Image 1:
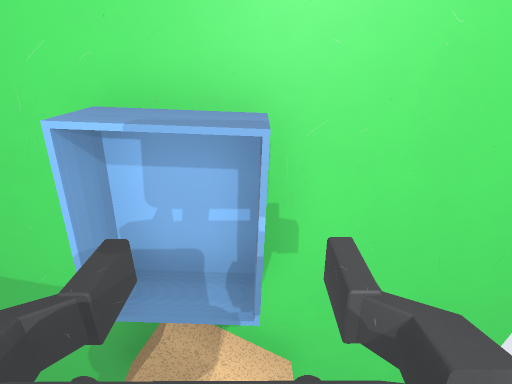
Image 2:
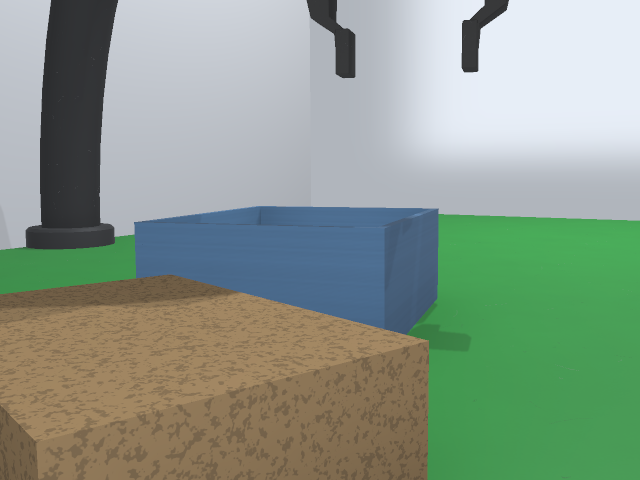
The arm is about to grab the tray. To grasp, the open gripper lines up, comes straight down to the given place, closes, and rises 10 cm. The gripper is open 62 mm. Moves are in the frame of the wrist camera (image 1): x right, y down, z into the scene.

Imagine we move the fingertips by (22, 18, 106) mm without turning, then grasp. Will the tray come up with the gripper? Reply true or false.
true

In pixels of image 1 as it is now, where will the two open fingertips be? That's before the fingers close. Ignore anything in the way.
(230, 251) and (322, 250)

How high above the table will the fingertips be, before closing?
42 mm

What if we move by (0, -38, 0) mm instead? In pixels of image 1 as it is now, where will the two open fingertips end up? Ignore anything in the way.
(133, 144) and (325, 141)

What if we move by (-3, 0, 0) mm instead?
(125, 261) and (316, 259)
